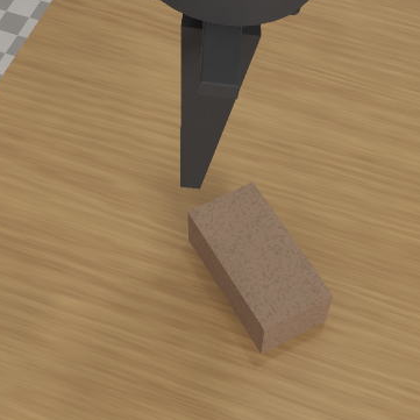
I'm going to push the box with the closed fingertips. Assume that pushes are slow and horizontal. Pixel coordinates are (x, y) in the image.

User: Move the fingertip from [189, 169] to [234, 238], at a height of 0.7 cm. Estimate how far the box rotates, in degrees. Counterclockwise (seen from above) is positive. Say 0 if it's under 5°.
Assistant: 0

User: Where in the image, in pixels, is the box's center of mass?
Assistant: [256, 266]
